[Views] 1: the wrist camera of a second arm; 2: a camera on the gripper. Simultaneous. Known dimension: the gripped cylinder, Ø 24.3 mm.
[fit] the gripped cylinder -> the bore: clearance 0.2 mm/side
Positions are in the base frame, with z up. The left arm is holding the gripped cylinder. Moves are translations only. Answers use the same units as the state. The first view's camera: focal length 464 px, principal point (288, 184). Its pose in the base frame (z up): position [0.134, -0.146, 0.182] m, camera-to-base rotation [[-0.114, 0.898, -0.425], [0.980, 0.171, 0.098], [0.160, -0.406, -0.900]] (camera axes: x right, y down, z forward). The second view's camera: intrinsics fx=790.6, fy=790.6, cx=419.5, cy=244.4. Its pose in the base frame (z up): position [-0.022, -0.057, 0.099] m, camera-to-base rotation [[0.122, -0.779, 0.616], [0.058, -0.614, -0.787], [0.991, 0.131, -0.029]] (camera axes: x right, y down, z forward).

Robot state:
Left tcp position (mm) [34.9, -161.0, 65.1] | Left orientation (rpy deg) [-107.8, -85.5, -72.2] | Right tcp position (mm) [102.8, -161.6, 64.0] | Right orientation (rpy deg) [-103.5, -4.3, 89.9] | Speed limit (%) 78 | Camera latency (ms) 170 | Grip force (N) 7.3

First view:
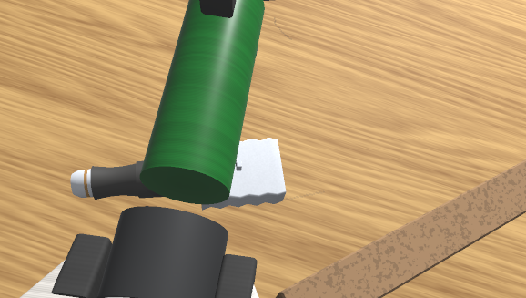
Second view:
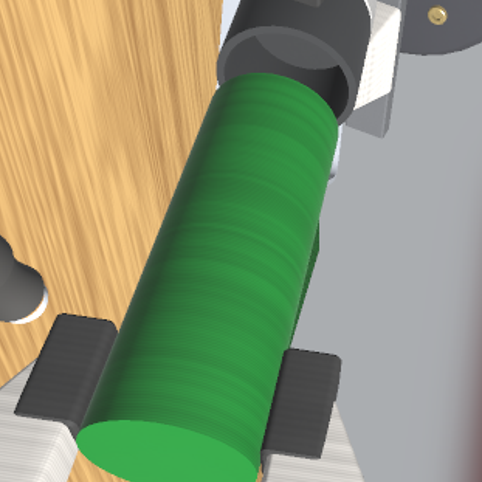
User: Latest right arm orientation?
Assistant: [-103.5, -4.3, 89.9]

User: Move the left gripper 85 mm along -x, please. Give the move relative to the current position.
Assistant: [-85.0, 0.0, 0.0]

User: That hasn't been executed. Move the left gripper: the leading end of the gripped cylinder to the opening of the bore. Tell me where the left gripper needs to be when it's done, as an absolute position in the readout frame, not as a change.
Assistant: [46.2, -161.2, 64.8]
